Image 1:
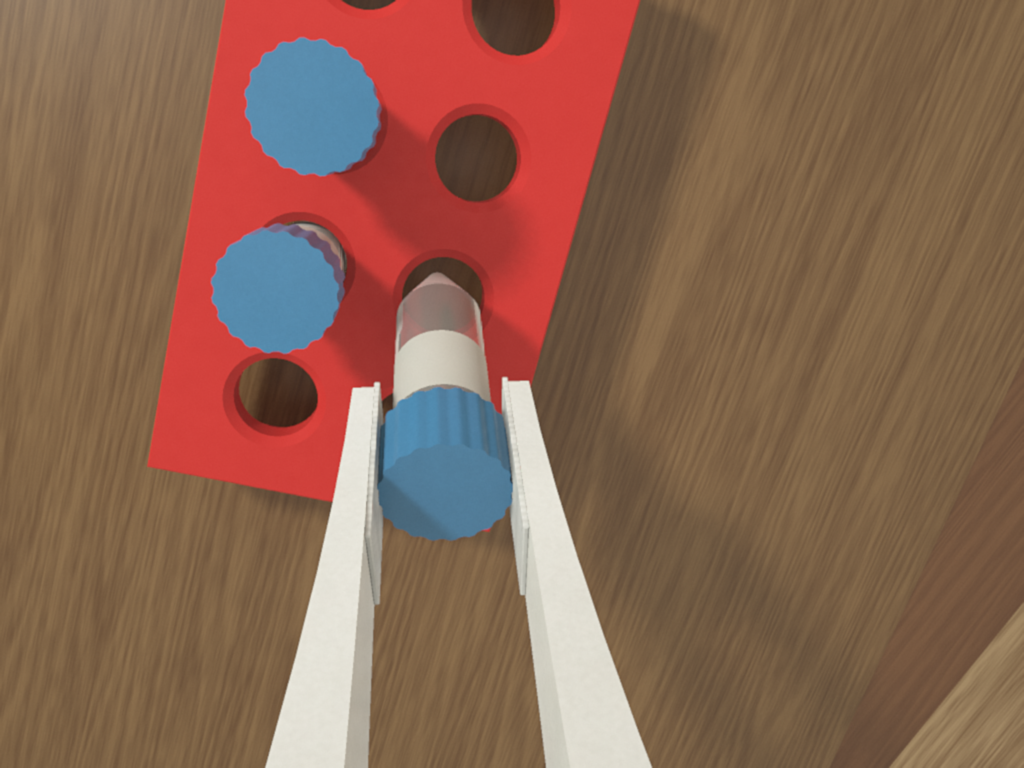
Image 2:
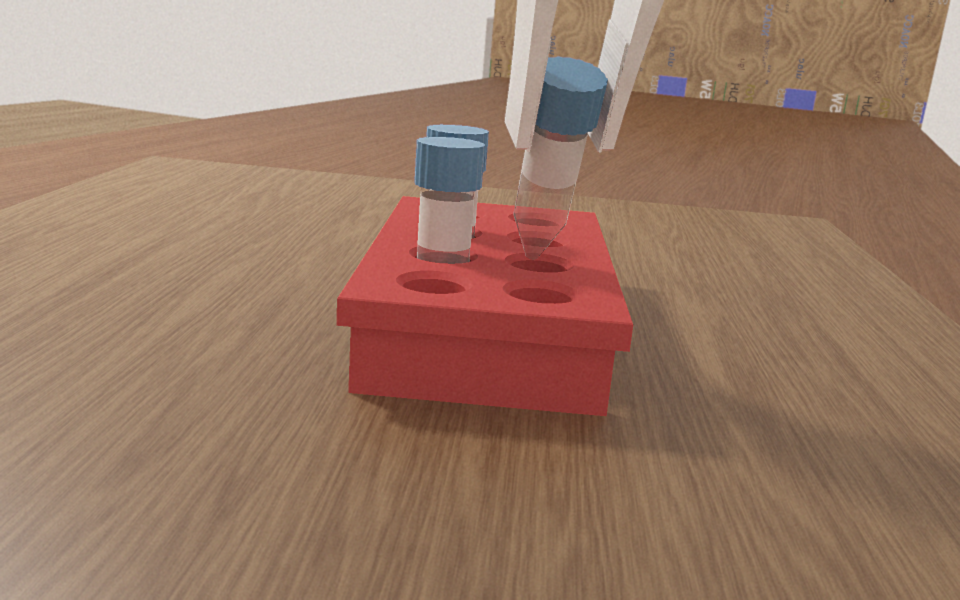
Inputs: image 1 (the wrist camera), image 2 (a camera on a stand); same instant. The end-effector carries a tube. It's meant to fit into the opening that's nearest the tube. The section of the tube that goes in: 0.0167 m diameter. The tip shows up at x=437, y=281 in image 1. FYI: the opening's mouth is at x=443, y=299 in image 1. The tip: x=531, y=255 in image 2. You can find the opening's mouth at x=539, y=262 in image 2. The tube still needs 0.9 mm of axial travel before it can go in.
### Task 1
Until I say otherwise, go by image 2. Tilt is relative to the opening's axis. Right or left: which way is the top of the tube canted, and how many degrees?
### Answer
Right, 5 degrees
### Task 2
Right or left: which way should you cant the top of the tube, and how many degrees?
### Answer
Left, 5 degrees
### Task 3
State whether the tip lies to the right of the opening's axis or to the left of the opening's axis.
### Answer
left
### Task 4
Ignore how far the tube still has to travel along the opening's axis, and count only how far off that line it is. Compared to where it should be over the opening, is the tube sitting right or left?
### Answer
left
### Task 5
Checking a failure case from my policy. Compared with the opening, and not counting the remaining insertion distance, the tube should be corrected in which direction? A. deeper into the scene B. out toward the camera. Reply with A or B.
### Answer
B
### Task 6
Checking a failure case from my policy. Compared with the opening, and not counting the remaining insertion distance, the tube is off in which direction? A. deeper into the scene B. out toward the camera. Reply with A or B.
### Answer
A
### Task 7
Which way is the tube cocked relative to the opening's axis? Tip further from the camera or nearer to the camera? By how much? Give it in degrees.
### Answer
21 degrees further
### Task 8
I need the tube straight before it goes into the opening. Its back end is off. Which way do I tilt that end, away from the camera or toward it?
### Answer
Away from the camera.
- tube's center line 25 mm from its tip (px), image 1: x=440, y=348
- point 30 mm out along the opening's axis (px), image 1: x=450, y=328
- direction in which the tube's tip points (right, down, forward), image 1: [-0.10, -0.61, 0.79]
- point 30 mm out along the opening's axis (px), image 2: x=548, y=167
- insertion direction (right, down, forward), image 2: [-0.08, 0.95, 0.31]
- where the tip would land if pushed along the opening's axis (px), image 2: x=531, y=258
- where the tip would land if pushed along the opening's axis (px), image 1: x=437, y=280
